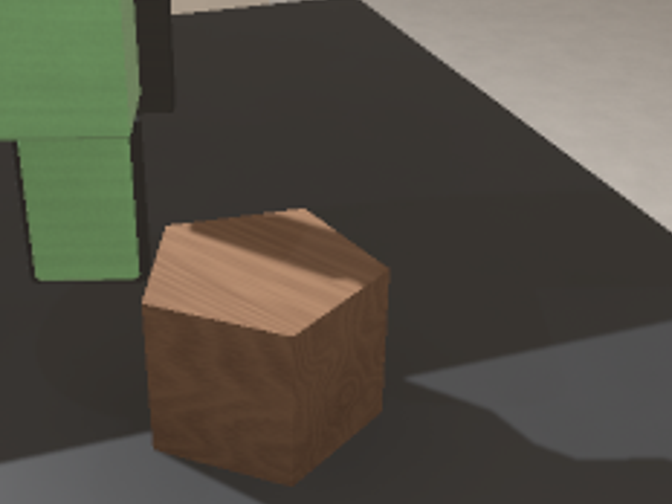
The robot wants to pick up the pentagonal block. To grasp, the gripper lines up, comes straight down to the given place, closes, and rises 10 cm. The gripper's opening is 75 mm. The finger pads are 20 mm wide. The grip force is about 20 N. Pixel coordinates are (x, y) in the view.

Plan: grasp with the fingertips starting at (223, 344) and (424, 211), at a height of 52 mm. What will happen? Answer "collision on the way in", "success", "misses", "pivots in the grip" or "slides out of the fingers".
misses
